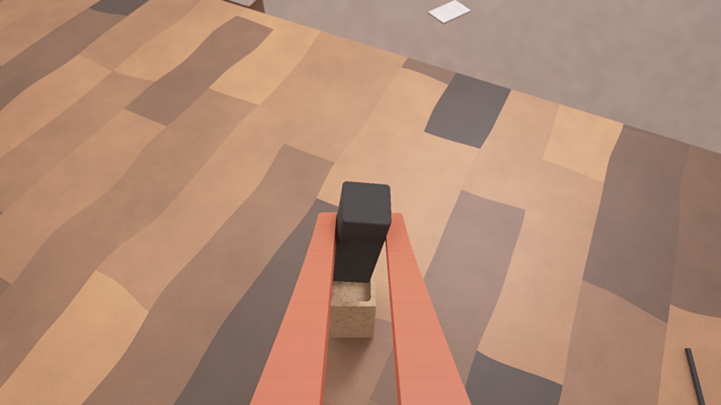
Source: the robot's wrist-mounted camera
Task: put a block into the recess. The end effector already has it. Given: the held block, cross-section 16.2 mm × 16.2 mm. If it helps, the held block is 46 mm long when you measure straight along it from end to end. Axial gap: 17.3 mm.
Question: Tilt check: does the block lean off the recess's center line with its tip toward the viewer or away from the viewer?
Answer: Away

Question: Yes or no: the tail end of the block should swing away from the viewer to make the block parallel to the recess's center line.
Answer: Yes

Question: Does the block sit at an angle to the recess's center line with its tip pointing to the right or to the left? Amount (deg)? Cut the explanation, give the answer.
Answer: Left, 8 deg

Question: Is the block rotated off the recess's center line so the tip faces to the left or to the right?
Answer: Left

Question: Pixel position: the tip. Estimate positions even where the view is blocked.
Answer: (350, 264)

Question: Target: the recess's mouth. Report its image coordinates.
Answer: (351, 283)

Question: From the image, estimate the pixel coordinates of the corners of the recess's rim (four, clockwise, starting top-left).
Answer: (332, 265), (370, 265), (370, 301), (330, 301)

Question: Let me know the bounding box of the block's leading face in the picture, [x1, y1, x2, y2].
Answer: [330, 245, 370, 283]

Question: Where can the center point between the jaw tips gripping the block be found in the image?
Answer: (360, 217)

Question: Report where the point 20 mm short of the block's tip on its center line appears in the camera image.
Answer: (356, 240)

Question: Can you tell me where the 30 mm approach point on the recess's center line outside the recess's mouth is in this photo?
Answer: (349, 249)

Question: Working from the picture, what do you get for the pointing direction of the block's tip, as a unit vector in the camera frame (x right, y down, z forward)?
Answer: [-0.13, 0.55, 0.83]

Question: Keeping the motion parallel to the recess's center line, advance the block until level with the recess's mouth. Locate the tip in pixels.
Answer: (351, 282)

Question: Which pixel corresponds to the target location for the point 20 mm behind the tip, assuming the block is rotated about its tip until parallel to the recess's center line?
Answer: (349, 239)
